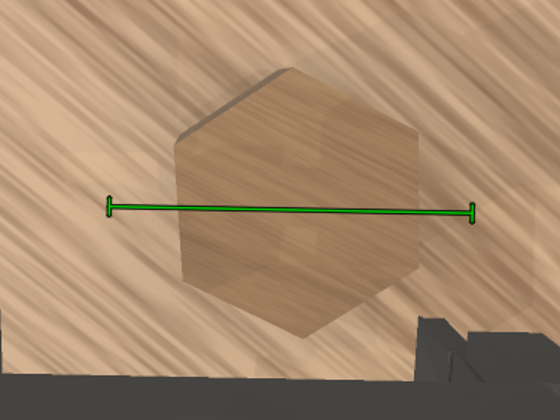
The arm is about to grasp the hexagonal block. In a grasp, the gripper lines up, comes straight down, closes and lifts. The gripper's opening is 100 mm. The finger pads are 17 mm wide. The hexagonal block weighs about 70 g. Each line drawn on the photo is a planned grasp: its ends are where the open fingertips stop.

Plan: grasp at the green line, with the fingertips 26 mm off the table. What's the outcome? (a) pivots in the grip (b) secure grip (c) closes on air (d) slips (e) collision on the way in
b
